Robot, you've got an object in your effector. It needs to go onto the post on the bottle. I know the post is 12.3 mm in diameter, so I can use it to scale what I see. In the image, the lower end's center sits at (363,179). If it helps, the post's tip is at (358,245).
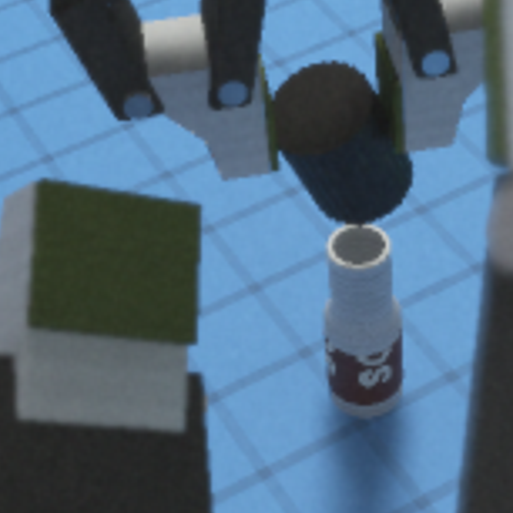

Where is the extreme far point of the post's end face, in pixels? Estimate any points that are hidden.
(357,222)

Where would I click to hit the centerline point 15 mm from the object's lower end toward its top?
(336,136)

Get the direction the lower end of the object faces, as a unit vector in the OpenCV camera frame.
[0.35, 0.51, 0.79]

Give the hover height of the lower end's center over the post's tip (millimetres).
17.9 mm

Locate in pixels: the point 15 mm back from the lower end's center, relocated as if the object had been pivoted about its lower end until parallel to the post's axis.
(360,116)

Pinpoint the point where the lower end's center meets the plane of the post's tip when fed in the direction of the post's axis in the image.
(366,248)

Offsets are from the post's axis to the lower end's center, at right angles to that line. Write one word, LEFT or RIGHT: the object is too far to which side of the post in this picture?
RIGHT

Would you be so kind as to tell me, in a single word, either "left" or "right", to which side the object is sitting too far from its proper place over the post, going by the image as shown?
right

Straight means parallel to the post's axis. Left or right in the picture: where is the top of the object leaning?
Left

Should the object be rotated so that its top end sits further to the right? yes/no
yes

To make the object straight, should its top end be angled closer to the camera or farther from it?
It should be angled farther from the camera.

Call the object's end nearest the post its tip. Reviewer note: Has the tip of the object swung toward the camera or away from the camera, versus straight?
The tip has swung 15° away from the camera.

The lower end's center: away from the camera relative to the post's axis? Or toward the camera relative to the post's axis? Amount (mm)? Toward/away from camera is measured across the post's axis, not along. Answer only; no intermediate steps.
toward, 1.0 mm

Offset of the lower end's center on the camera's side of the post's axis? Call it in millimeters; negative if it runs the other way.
1.0
